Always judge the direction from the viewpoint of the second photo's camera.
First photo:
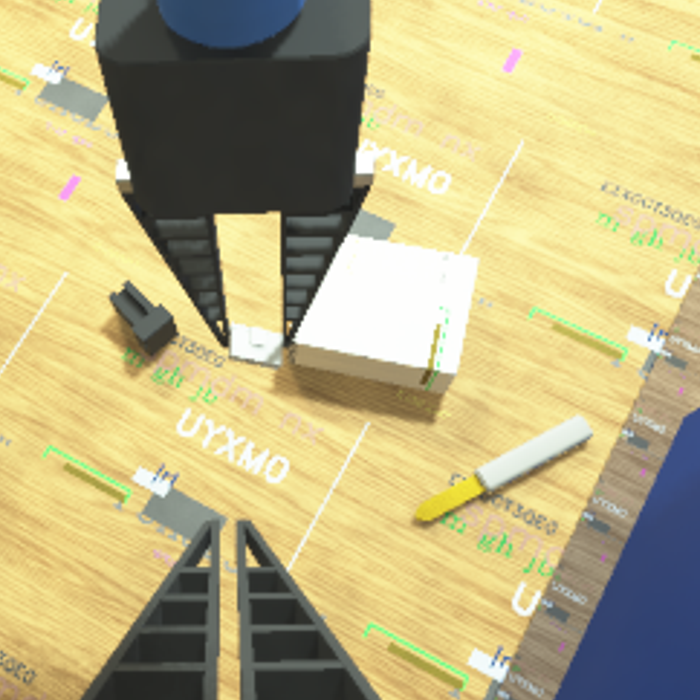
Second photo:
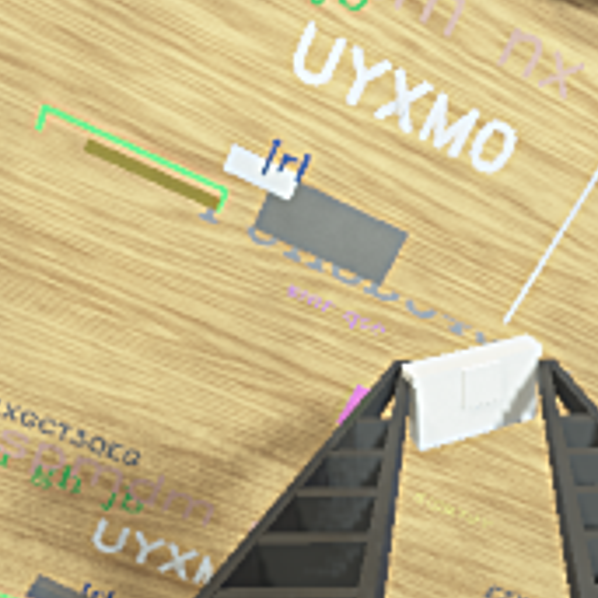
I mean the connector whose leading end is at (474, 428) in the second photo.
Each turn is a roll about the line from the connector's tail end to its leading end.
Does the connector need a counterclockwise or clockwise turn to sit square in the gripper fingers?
clockwise
